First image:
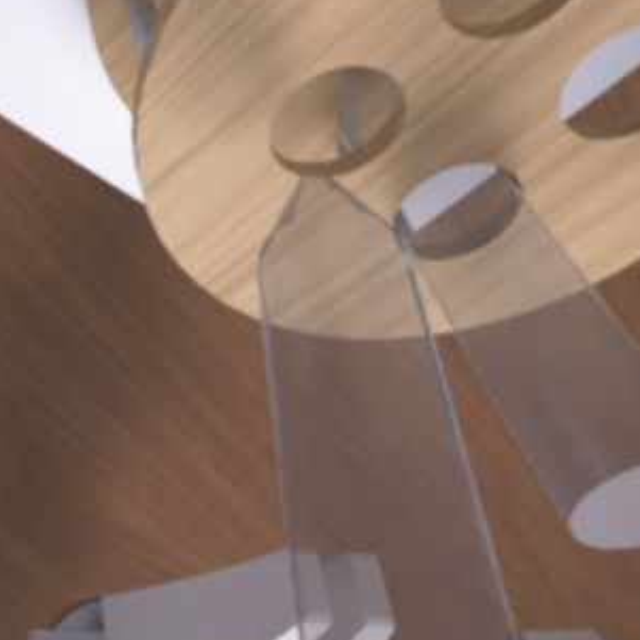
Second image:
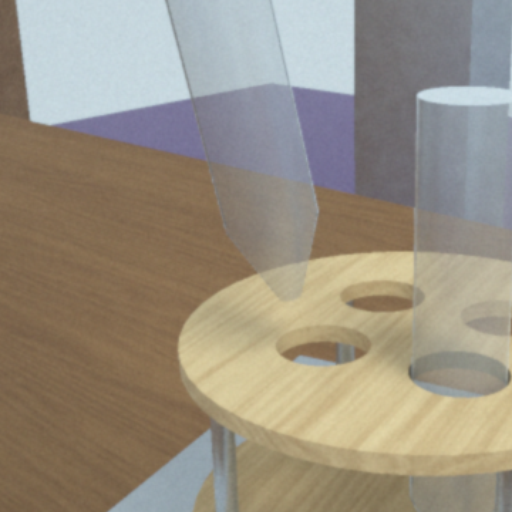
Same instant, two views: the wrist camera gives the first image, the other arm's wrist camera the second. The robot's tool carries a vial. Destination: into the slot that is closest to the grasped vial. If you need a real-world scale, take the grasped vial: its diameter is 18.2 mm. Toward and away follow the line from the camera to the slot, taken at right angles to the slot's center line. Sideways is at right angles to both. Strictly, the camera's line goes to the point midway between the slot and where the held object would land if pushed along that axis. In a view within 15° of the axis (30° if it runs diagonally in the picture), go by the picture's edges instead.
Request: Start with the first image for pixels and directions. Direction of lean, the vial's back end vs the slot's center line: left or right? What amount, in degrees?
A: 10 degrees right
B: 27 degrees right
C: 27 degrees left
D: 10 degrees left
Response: D

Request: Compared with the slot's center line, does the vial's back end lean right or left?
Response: Left

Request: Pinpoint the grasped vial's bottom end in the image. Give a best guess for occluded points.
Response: (315, 184)

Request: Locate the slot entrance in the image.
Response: (337, 124)

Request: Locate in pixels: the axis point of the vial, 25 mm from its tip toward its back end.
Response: (341, 315)

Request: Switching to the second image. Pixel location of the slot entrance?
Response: (323, 344)

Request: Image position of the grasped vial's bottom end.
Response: (290, 296)

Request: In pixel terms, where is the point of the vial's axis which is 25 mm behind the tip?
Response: (261, 178)

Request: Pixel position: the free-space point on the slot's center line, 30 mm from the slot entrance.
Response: (321, 204)

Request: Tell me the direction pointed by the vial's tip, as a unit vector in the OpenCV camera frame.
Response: [0.20, 0.90, 0.38]

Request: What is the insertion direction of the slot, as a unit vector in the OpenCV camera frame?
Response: [0.01, 0.94, 0.34]

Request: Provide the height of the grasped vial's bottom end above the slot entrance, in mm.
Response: 12

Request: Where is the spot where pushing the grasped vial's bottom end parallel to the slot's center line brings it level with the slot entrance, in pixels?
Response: (291, 350)

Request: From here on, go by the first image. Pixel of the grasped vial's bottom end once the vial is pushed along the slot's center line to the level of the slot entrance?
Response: (288, 133)
